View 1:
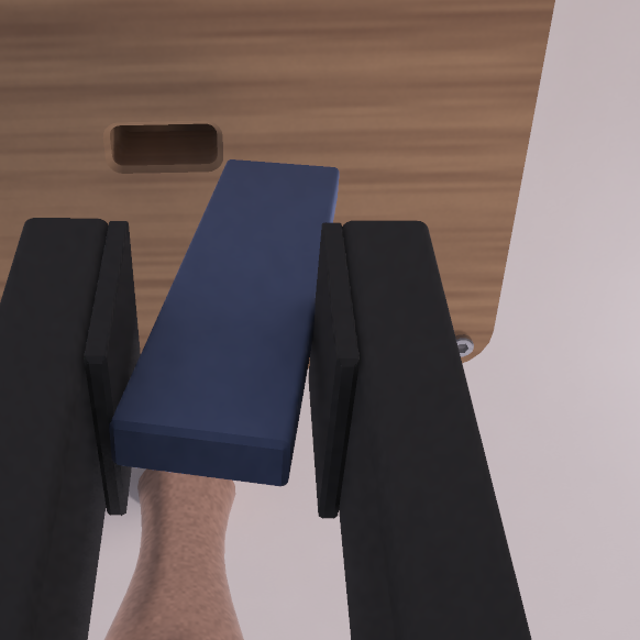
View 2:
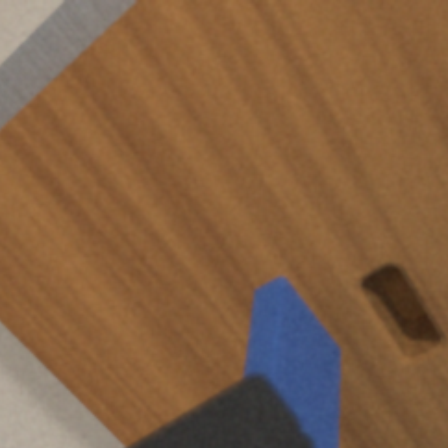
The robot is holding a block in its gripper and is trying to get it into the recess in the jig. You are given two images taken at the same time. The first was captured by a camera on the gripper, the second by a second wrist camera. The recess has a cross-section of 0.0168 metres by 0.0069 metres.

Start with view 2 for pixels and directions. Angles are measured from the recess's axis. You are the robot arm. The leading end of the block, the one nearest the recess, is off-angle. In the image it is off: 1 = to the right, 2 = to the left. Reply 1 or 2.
2

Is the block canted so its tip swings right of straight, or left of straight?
Left

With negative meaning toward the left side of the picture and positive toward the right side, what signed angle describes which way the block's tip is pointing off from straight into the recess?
-1.7°

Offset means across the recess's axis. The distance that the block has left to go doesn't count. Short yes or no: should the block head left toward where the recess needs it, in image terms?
No

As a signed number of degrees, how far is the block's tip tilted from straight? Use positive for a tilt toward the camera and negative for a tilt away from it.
+9.6°

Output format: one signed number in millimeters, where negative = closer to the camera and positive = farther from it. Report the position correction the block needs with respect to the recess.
11

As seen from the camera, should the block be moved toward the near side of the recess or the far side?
far

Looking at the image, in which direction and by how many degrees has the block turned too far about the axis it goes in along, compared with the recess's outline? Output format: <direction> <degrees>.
clockwise 1.8

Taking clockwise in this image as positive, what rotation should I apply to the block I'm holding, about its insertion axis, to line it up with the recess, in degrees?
-1.8°
